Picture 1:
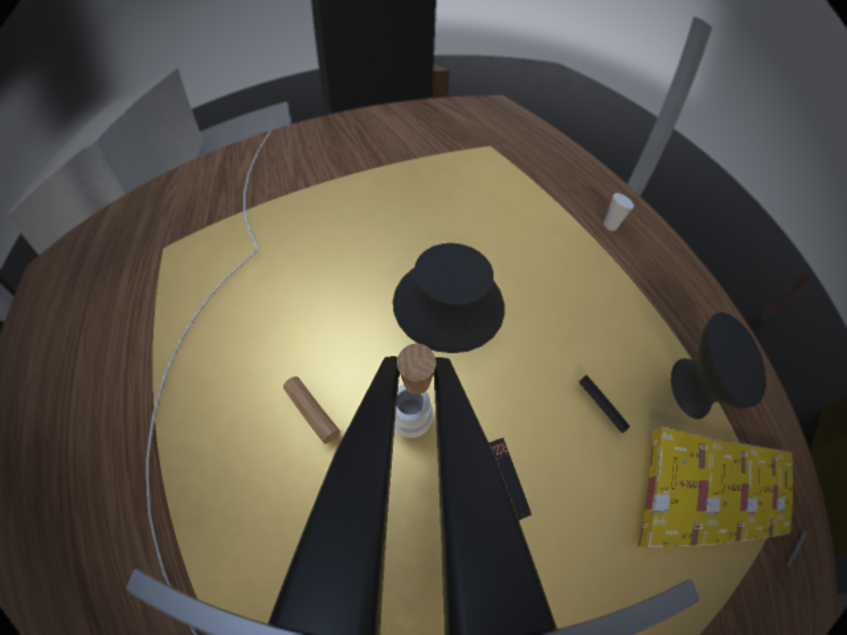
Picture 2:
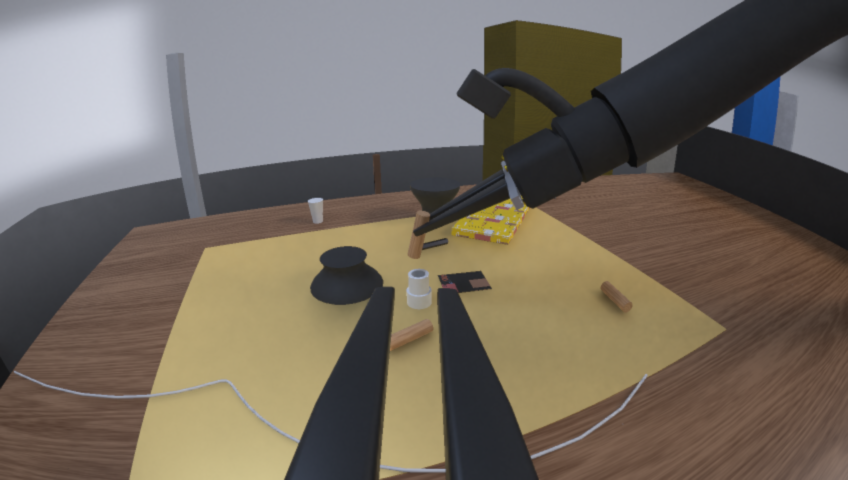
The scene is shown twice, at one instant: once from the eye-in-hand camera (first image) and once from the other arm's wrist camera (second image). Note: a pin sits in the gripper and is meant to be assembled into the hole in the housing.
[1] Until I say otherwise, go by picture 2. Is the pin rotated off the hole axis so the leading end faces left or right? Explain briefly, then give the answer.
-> Leading end at x=413, y=255
30 mm back along its center line: x=421, y=223
If it were straight, that would be at x=412, y=222
The difference has a component of 8.3 px right
At about 1.24 px/mm, that's 8.3 / 1.24 = 6.7 mm
Its back end leans asin(6.7 / 30) = 13° that way, so its leading end points left
Answer: left

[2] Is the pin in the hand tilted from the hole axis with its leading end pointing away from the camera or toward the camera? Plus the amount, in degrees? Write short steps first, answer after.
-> Leading end at x=413, y=255
30 mm back along its center line: x=421, y=223
If it were straight, that would be at x=412, y=222
The difference has a component of 0.6 px toward the camera
At about 0.46 px/mm, that's 0.6 / 0.46 = 1.3 mm
Its back end leans asin(1.3 / 30) = 2° that way, so its leading end points away from the camera
Answer: away, 2°

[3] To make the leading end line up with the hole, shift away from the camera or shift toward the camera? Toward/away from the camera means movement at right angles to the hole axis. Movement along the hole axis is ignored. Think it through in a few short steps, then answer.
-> Picture 2: leading end at x=413, y=255, hole at x=418, y=273
Picture 1: leading end at x=417, y=380, hole at x=410, y=401
Let g be the gap along the axis, d the offset away from picture 2's camera, and s the offset to the right in picture 2
s ≈ -3.6 mm
In picture 2 it looks 15.2 mm out along the axis: 0.87 g + 0.49 d = 15.2
In picture 1 it looks 3.1 mm across the axis (right is positive): 1.0 d + 0.1 s = 3.1
Solving: g = 15.5 mm, d = 3.5 mm
Answer: toward

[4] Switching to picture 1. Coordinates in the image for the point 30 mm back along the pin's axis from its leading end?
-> x=416, y=367

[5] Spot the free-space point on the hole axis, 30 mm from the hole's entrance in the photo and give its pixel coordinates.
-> x=409, y=376

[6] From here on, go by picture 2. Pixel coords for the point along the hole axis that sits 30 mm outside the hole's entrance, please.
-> x=417, y=241

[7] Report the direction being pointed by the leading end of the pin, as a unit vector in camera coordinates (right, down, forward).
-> [-0.21, 0.87, 0.44]

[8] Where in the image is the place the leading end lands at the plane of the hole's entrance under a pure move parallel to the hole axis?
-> x=414, y=271

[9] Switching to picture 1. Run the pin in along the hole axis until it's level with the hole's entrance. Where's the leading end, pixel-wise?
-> x=416, y=393

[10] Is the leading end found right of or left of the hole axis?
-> right
